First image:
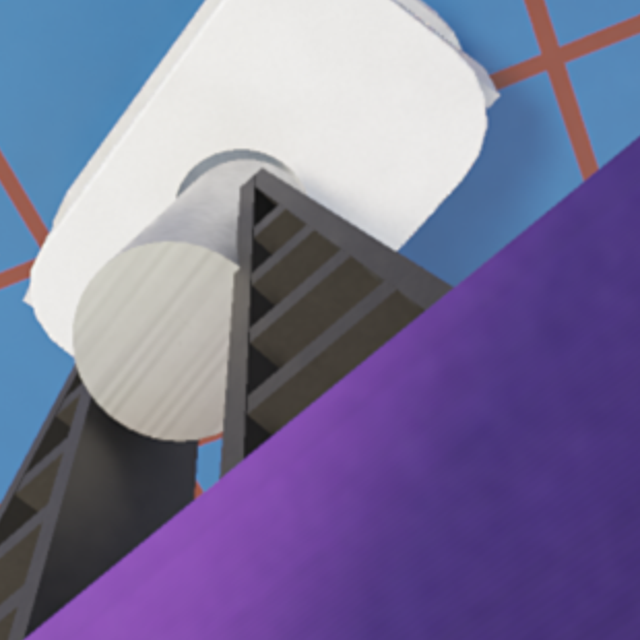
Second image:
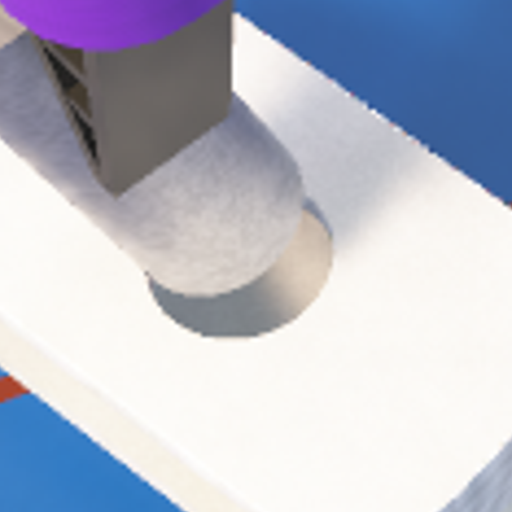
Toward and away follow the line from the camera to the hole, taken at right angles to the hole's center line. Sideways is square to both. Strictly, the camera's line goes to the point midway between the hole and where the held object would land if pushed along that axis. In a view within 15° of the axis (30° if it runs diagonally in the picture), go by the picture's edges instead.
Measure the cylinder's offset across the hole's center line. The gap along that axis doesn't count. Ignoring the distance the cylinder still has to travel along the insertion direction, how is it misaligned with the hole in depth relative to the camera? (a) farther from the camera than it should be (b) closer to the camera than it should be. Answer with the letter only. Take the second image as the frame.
a
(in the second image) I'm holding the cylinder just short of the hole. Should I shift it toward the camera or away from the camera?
I should shift it toward the camera.
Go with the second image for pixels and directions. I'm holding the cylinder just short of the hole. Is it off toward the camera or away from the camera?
It's off away from the camera.
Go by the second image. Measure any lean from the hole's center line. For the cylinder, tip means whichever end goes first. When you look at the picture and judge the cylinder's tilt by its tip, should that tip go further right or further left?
The tip should go further left.
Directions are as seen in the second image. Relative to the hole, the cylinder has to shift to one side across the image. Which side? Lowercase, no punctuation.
right
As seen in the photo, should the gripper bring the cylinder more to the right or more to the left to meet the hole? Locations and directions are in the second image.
It should bring it more to the right.
